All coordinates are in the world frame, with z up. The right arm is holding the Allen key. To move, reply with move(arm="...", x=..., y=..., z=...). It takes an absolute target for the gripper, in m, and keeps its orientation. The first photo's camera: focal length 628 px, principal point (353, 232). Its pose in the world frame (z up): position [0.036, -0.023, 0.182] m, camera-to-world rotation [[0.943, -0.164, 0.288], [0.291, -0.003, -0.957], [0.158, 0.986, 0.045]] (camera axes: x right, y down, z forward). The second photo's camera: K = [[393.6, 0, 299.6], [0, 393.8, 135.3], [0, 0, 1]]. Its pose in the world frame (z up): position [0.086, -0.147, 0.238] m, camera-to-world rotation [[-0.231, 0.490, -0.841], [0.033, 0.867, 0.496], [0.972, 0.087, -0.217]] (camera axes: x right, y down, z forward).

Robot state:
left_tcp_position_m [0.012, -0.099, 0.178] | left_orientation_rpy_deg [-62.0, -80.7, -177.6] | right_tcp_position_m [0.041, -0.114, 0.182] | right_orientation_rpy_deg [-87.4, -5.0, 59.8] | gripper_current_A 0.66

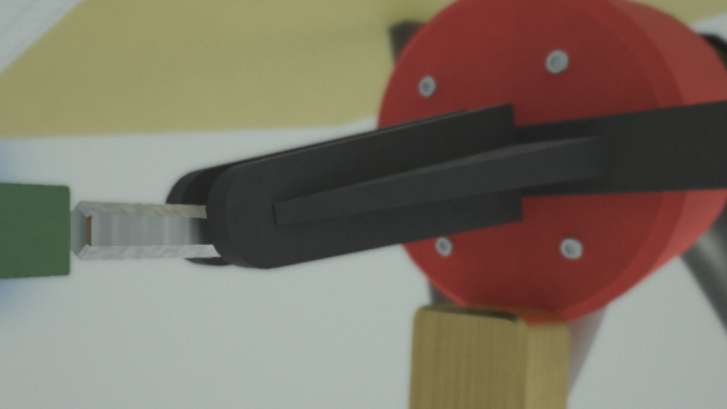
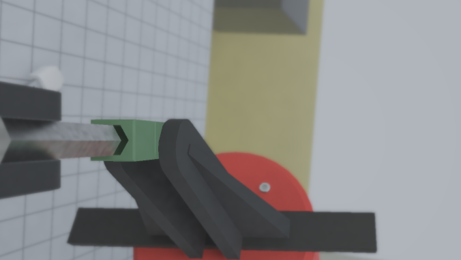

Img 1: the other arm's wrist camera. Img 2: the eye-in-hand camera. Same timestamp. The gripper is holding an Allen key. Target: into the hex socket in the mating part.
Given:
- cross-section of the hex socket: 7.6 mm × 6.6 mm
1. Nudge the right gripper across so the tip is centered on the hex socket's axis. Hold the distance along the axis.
move(arm="right", x=0.041, y=-0.114, z=0.182)
